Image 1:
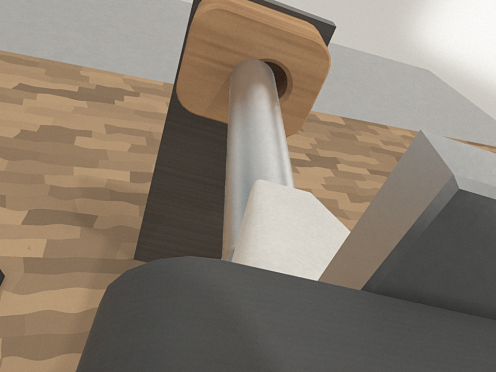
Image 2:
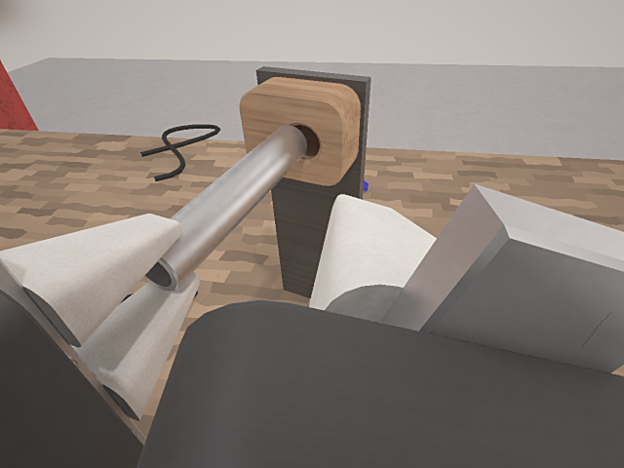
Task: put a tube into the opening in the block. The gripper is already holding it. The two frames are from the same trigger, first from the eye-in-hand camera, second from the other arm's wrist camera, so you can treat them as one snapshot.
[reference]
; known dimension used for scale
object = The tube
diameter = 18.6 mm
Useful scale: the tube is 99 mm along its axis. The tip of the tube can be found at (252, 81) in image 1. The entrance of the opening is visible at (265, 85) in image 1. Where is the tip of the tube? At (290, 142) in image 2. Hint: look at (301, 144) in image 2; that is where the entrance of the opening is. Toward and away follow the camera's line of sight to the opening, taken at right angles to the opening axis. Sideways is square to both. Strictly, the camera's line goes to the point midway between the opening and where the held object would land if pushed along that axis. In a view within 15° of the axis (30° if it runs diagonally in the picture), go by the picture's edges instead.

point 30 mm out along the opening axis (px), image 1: (269, 119)
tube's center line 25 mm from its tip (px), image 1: (254, 108)
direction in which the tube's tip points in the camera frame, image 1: [-0.02, -0.61, 0.79]
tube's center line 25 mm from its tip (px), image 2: (267, 164)
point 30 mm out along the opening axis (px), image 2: (272, 172)
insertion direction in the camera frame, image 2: [0.40, -0.60, 0.70]
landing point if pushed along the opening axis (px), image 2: (290, 142)
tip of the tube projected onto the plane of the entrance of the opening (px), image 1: (252, 81)
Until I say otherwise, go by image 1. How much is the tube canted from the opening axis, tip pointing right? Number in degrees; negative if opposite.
0
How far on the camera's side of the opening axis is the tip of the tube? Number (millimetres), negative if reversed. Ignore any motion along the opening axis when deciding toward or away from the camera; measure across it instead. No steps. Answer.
2.5
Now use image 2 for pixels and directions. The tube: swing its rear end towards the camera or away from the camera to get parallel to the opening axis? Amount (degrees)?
0 degrees
